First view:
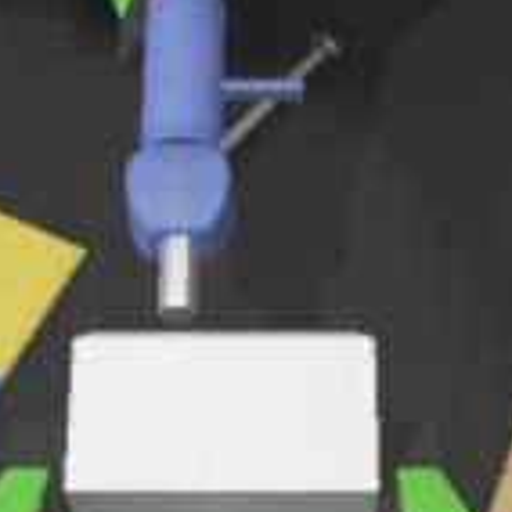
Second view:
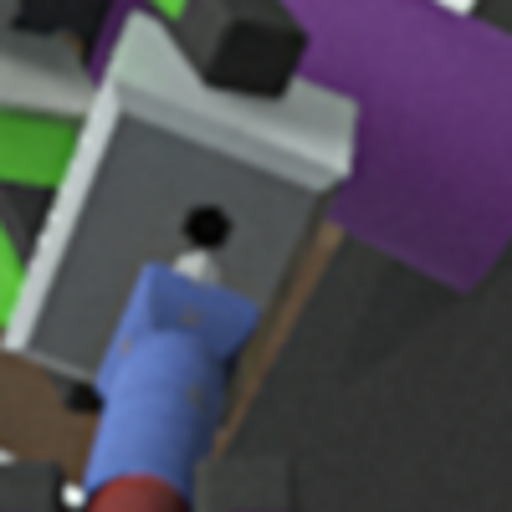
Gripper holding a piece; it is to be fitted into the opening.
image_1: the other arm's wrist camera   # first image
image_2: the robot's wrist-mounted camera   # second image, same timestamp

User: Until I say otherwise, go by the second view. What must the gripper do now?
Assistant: It's lined up and straight, so guide it straight in.
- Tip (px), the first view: (177, 313)
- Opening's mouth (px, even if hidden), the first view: (175, 389)
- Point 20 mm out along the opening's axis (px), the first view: (180, 210)
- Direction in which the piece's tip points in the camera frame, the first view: [0.00, 0.90, -0.43]
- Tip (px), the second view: (196, 272)
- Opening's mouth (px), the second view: (207, 228)
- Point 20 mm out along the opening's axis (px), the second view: (179, 345)
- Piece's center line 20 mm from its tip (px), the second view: (166, 399)
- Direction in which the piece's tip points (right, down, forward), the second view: [0.14, -0.55, 0.83]
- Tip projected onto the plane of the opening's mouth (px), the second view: (207, 227)
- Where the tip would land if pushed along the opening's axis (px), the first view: (174, 389)
